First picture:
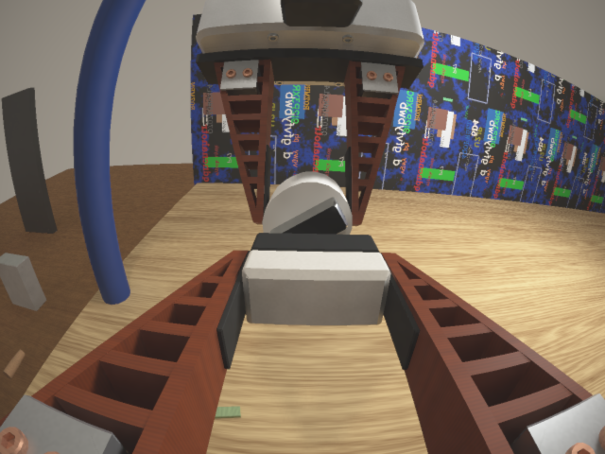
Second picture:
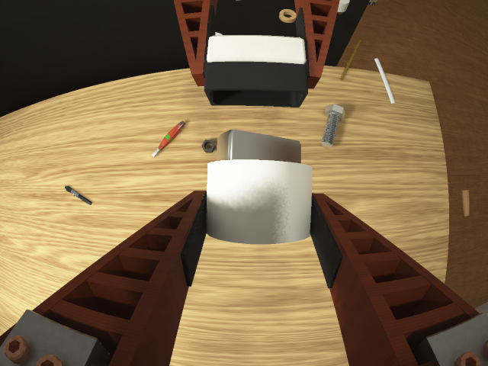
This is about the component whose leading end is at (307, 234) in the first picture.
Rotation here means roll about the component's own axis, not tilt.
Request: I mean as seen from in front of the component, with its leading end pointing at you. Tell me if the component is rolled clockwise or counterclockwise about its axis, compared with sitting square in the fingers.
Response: counterclockwise
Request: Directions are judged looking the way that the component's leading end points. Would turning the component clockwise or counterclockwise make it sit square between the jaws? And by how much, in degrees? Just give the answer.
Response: 31° counterclockwise
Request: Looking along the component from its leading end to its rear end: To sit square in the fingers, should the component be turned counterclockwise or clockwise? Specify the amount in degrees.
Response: 31° clockwise
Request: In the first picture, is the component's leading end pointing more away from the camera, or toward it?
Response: toward
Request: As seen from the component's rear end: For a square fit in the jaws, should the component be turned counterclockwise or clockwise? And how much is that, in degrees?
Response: 31° counterclockwise
